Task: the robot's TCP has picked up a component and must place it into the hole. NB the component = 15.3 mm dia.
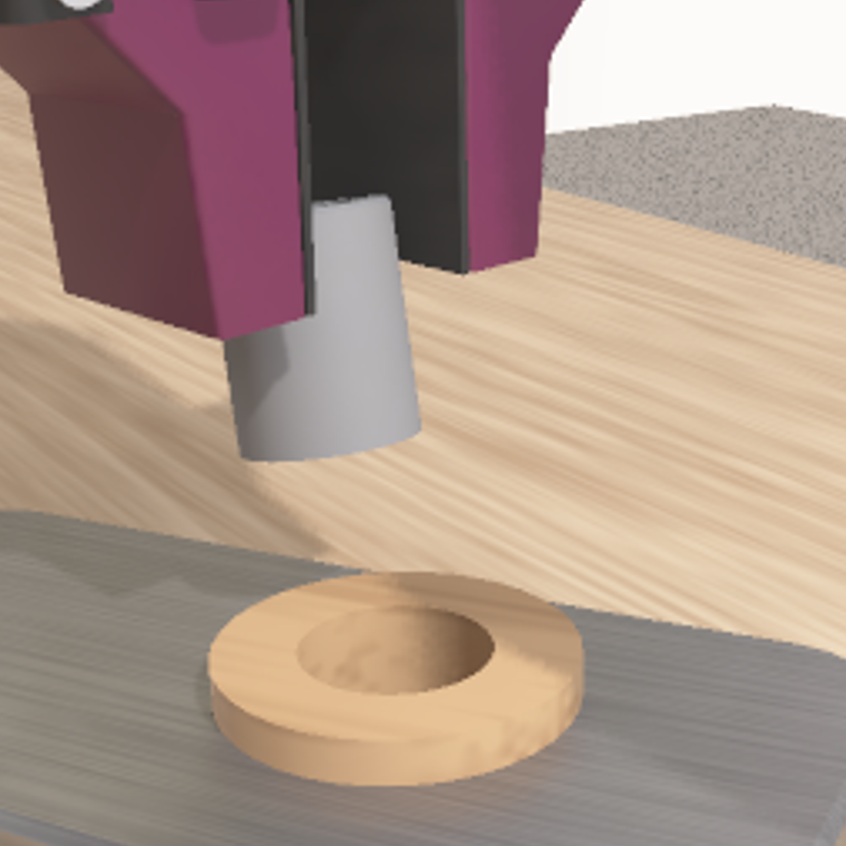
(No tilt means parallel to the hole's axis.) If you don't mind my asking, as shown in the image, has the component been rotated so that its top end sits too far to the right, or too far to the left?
Its top end sits 6° too far to the left.
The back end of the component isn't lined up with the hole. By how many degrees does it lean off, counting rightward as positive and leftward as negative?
-6°
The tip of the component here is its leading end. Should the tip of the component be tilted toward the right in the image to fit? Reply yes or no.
no
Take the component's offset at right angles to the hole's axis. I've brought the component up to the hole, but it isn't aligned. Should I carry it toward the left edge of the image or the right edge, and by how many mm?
The right edge, 4.4 mm
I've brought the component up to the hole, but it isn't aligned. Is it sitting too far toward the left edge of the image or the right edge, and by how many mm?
The left edge, 4.4 mm
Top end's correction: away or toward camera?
toward
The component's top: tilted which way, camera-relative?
Away from the camera.
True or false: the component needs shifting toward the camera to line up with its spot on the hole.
True
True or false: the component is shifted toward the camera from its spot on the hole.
False
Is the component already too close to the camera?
No
